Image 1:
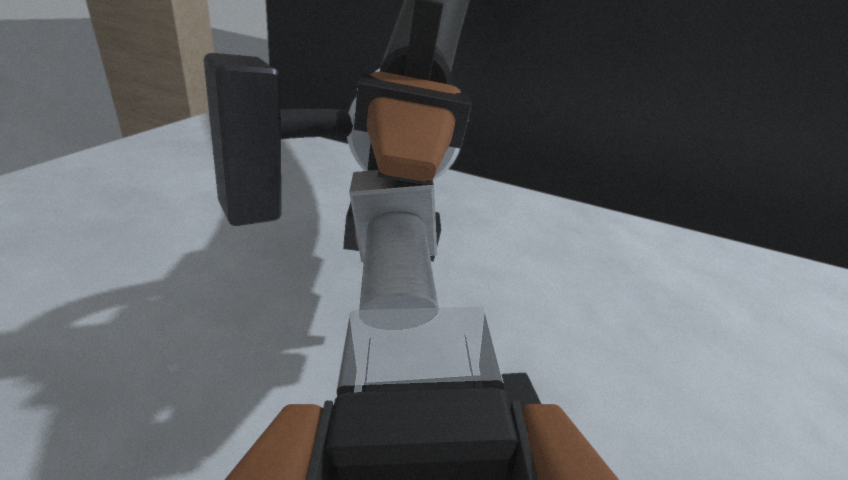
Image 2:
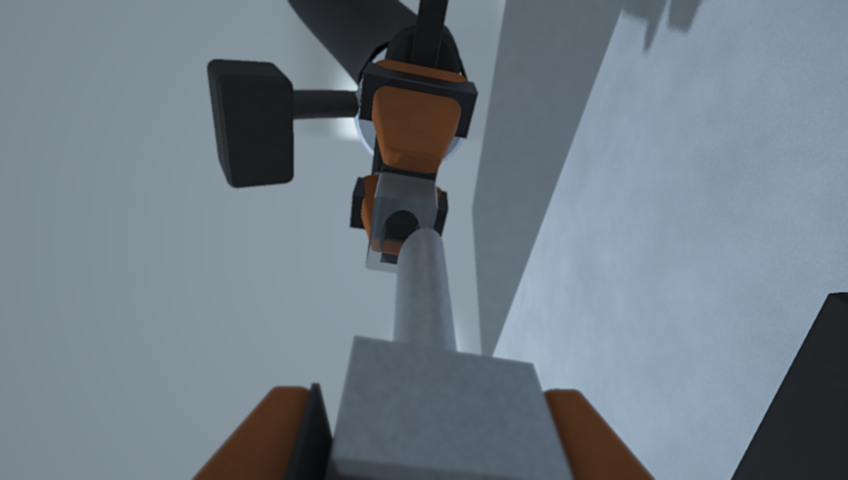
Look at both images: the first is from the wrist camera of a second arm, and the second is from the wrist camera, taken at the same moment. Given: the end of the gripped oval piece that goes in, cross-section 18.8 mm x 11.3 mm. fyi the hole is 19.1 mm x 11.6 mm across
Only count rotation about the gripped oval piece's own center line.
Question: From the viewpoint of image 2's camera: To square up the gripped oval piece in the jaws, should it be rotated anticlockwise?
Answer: yes
